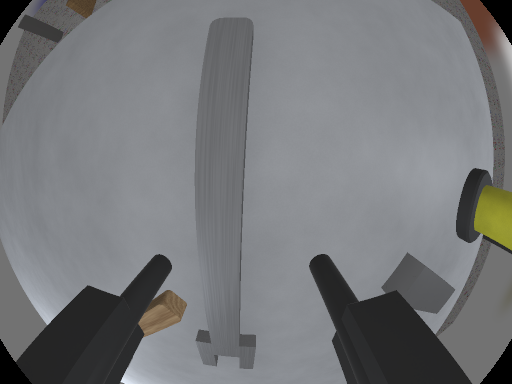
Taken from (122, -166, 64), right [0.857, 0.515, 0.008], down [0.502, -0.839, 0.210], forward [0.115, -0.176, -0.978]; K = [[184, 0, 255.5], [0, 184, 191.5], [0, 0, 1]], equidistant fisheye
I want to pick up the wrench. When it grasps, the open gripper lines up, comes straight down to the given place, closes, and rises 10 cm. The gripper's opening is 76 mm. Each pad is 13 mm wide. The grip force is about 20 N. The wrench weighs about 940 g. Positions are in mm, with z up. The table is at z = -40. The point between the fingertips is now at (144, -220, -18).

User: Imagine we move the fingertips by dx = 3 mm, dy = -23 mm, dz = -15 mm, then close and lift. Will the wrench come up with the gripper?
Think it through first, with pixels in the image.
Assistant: Open fingertips: (175, 275) and (285, 277)
Their height above the table: 7 mm
Way in: clear.
The fingers overlap it by 7 mm from their tips.
Width at the pads: 24 mm
Once gripped, the pads press on it about 5° from head-on.
Weight: about 940 g
Center of mass: (221, 278), 1 mm horizontally from the middle of where it's gripped
The pads can hold that.
Answer: Yes
